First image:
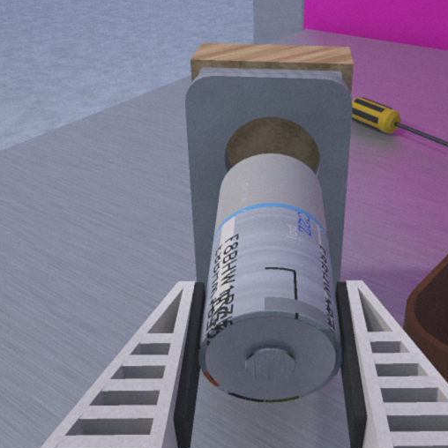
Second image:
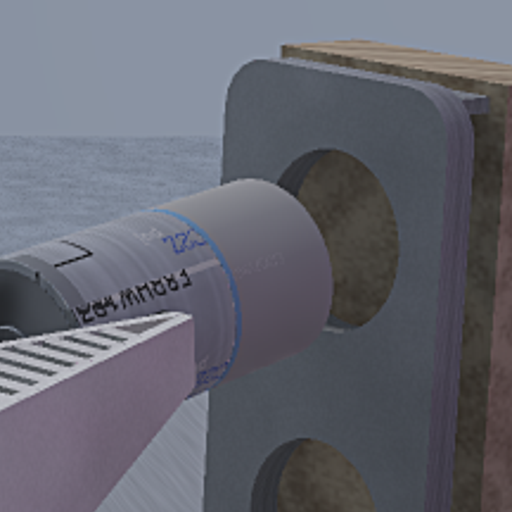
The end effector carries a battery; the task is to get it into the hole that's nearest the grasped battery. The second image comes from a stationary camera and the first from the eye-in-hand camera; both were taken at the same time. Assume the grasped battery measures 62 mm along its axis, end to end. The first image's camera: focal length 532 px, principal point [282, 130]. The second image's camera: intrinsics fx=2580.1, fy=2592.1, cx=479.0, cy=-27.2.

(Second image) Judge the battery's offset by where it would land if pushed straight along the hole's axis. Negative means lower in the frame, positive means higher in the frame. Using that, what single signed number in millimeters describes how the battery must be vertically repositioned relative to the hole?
+3 mm

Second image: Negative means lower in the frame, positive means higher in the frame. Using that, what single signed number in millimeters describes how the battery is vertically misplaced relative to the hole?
-3 mm

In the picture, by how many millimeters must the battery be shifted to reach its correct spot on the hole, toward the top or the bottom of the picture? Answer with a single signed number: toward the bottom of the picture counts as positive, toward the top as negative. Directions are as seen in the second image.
-3 mm

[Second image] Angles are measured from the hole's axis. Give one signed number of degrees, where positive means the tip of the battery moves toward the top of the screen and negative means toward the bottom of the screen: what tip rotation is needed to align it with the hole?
-7.5

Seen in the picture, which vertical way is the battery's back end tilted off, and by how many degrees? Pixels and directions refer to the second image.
Down, 7.5°

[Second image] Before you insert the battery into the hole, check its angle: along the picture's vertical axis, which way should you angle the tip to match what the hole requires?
Down

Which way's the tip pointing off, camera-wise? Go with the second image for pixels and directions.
Away from the camera.

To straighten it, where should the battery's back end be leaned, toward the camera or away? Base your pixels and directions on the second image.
It should be leaned away from the camera.

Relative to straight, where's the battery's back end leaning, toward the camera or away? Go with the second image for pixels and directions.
It's leaning toward the camera.
